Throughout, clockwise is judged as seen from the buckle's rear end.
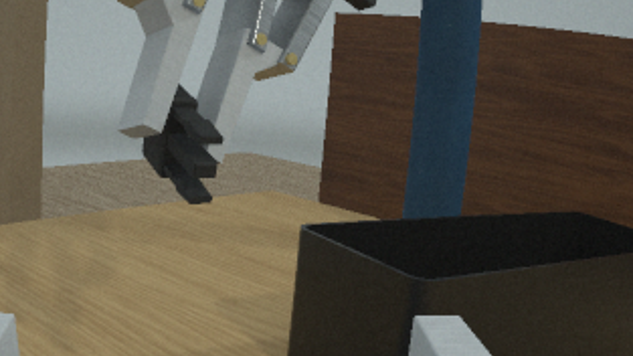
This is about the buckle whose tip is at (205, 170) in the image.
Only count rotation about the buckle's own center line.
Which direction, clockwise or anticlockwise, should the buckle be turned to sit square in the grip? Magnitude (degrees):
24° anticlockwise
